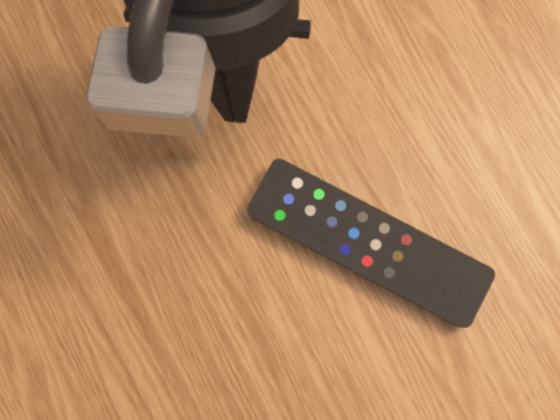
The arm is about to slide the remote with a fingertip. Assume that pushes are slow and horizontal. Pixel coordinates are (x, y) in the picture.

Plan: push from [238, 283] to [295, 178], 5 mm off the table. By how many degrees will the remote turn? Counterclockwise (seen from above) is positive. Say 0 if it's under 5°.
-27

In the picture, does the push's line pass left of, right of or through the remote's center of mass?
Left of it

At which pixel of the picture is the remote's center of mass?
[370, 243]

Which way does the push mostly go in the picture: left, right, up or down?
up
